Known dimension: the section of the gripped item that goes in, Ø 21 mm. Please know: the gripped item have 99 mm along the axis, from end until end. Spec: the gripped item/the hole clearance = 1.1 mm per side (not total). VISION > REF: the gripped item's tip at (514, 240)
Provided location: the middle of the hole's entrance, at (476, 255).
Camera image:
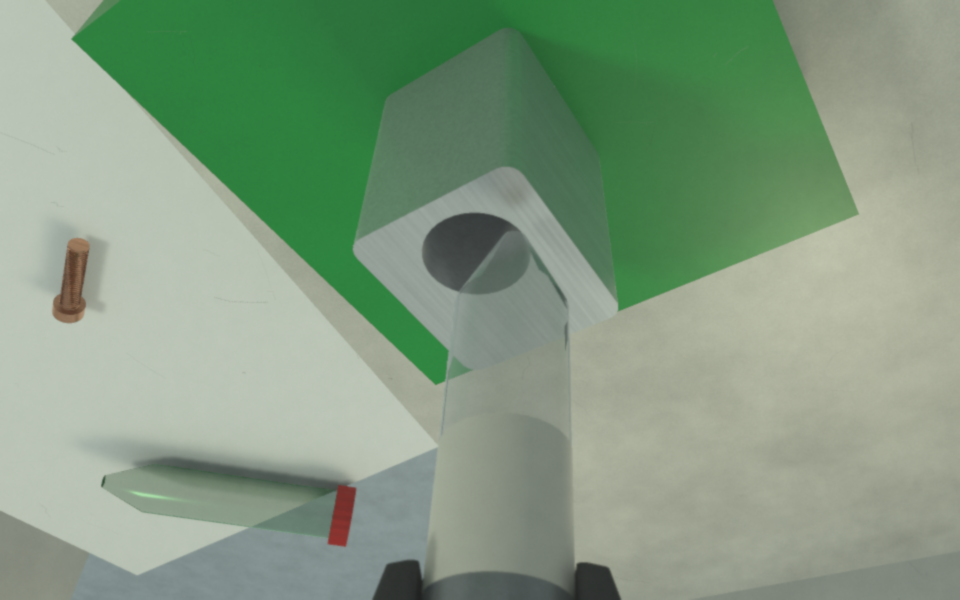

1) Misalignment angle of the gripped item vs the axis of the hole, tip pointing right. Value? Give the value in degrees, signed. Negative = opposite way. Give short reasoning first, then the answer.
Tip at (514, 240)
50 mm back along its center line: (504, 458)
If it were straight, that would be at (514, 451)
The difference has a component of 8.9 px left
At about 6.46 px/mm, that's 8.9 / 6.46 = 1.4 mm
Its back end leans asin(1.4 / 50) = 2° that way, so its tip points right
So: 2
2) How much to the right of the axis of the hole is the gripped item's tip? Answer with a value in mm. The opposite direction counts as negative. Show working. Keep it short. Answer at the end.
Tip at (514, 240), hole at (476, 255)
Gap along the axis ≈ 7.1 mm
Pushed straight in, it lands at (514, 218)
Its miss has a component of 37.4 px right
Scale that way ≈ 4.79 px/mm
Offset = 37.4 / 4.79 = 7.8 mm
So: 7.8
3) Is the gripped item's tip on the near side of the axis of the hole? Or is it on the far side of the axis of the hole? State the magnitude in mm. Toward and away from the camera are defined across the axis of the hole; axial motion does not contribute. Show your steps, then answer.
Tip at (514, 240), hole at (476, 255)
Gap along the axis ≈ 7.1 mm
Pushed straight in, it lands at (514, 218)
Its miss has a component of 38.3 px to the near side
Scale that way ≈ 3.68 px/mm
Offset = 38.3 / 3.68 = 10.4 mm
So: near side, 10.4 mm
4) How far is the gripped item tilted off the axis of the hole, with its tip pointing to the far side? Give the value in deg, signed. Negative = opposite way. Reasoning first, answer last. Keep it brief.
If it were straight, the gripped item would be seen about 40° from end-on
It's seen about 43° from end-on
Its back end leans 43 - 40 = 3° to the far side, so its tip points to the near side
So: -3
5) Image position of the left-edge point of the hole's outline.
(421, 253)
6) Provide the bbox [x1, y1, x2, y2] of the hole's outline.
[421, 212, 530, 294]
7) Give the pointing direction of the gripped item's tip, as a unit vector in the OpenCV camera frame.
[0.05, -0.73, 0.68]
